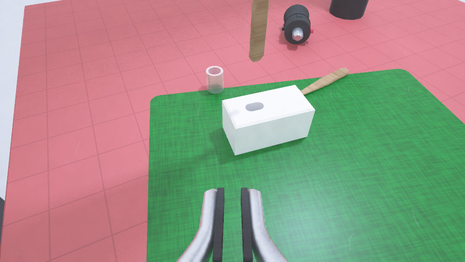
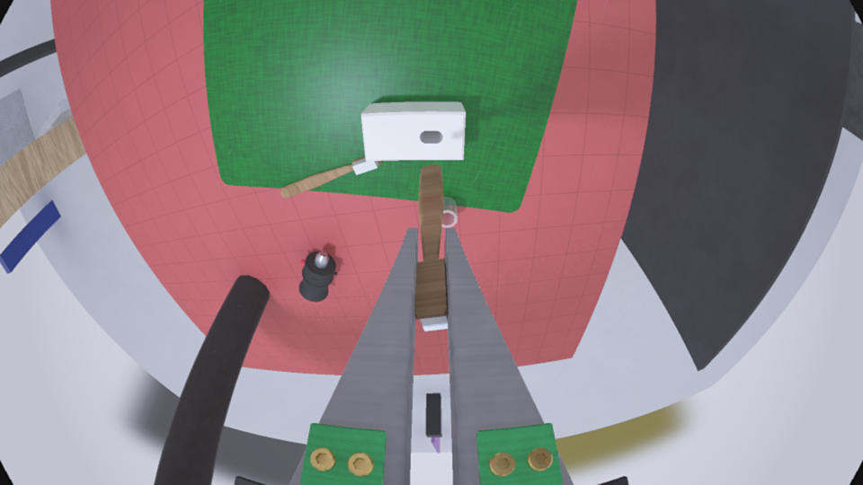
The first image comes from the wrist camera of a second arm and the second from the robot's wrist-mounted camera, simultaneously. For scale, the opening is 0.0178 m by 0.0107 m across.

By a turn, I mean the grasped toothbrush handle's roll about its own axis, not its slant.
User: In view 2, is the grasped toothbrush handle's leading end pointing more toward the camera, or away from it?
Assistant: away
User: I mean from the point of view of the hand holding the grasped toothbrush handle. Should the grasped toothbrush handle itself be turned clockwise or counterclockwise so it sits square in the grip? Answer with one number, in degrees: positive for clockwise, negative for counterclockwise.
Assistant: +11
